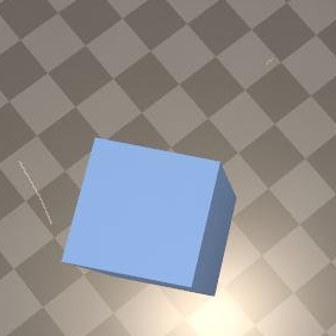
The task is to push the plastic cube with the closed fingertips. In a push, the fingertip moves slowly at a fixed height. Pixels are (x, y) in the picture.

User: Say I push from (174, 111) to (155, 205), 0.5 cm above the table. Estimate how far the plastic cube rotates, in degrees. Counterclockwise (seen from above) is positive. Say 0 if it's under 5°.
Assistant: 11
